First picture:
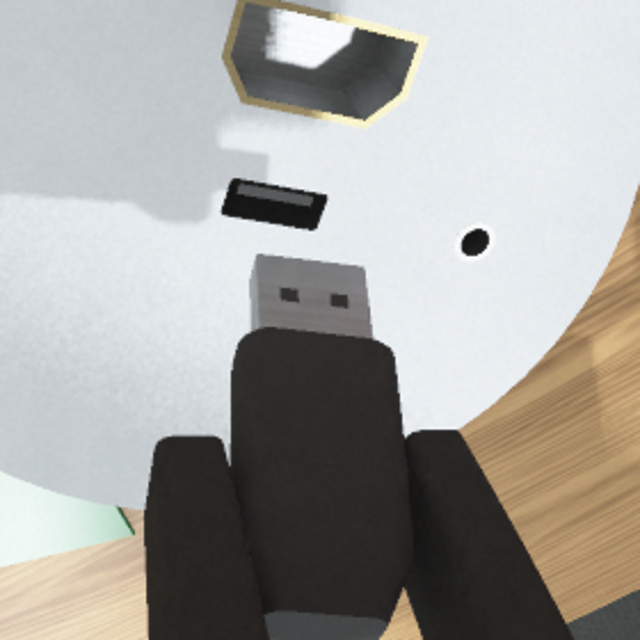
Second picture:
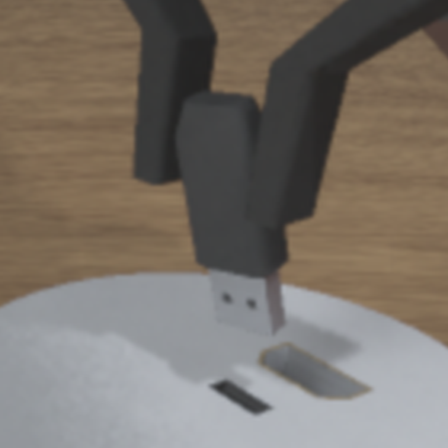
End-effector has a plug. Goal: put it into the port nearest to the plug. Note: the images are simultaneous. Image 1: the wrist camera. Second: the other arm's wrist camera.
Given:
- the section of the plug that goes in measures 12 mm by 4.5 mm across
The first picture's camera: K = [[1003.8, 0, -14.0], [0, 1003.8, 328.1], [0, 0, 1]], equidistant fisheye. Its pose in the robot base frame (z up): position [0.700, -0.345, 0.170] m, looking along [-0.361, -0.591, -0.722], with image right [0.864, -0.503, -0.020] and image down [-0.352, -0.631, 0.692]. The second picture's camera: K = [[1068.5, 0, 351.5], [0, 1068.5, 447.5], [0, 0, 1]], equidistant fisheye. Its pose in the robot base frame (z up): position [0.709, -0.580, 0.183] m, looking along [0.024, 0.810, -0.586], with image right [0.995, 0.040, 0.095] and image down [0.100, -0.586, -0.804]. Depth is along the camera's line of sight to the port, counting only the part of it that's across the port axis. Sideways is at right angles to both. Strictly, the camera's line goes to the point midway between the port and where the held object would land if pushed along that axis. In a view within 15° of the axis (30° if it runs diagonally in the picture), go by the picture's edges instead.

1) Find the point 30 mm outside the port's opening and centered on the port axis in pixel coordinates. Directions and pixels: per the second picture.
[264, 240]
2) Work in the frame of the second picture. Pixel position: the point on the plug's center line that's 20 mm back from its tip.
[236, 219]
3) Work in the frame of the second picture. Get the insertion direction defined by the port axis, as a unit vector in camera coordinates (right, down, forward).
[-0.18, 0.85, 0.50]
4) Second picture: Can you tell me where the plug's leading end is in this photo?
[251, 323]
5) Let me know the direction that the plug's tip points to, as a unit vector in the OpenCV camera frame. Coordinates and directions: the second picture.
[0.08, 0.80, 0.59]
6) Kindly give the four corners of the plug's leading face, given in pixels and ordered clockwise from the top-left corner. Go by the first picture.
[256, 251], [365, 265], [355, 293], [248, 281]
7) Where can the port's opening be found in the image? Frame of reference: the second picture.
[240, 397]
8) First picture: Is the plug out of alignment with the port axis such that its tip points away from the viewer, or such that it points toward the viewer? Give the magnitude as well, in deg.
6° toward
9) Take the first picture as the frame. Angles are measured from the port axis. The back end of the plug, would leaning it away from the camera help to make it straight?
No
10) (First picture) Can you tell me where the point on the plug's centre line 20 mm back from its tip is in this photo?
[316, 425]
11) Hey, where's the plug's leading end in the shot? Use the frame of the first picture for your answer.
[306, 273]
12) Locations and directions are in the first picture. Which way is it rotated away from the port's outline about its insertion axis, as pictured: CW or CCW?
CCW
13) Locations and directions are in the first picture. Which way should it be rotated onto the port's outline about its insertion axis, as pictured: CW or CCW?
CW
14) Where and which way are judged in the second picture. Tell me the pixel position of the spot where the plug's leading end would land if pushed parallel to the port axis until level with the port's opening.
[240, 397]
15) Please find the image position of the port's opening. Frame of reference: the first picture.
[274, 205]
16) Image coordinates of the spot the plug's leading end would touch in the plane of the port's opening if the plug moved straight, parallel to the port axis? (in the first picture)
[275, 205]
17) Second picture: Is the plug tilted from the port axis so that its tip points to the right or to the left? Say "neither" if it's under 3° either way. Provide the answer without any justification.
Right
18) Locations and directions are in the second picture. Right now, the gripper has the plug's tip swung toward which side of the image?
Right
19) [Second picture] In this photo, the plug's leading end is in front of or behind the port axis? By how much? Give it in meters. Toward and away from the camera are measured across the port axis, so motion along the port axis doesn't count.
0.0000 m
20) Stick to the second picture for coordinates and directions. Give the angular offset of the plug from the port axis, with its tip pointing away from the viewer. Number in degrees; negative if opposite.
6
